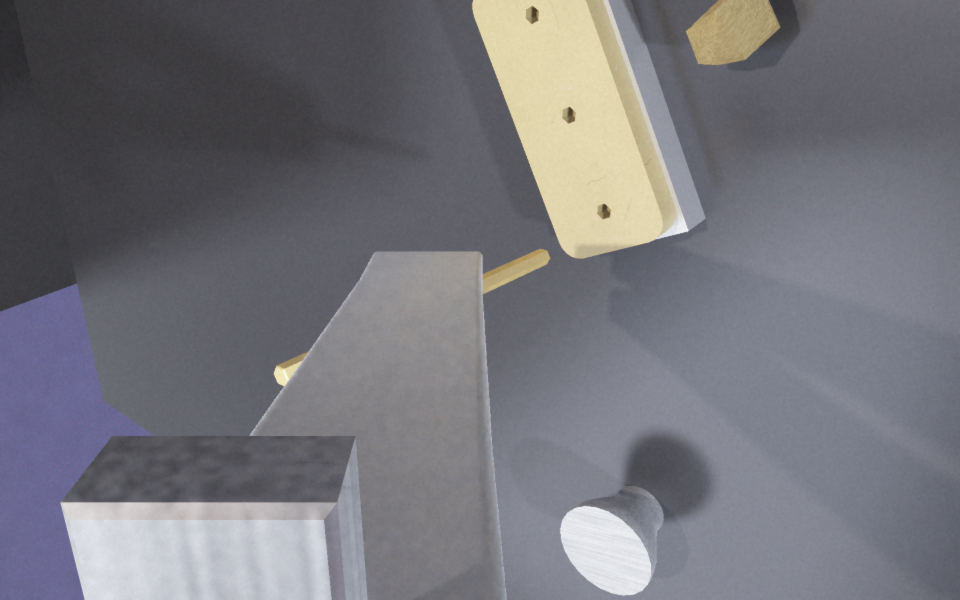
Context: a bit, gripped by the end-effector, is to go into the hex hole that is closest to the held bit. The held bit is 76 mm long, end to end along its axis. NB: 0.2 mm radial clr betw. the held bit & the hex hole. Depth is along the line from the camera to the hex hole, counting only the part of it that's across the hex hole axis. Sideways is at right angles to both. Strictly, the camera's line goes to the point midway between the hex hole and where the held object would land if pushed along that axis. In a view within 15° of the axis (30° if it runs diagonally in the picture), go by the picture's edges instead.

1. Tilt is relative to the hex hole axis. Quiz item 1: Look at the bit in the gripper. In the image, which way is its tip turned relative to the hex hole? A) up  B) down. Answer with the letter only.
B
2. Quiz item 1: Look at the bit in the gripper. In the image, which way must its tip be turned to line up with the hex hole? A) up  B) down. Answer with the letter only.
A
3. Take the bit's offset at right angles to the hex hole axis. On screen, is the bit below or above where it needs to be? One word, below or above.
below
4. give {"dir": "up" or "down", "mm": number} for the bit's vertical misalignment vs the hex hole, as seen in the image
{"dir": "down", "mm": 1.9}
